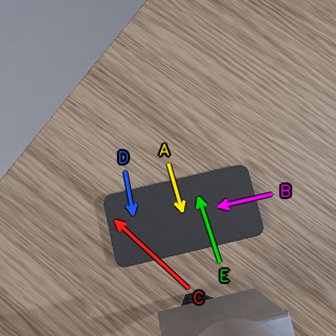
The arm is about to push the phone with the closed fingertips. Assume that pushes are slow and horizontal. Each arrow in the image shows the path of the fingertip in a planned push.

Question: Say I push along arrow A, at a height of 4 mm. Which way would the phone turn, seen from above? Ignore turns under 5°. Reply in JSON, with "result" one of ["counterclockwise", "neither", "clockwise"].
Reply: {"result": "neither"}
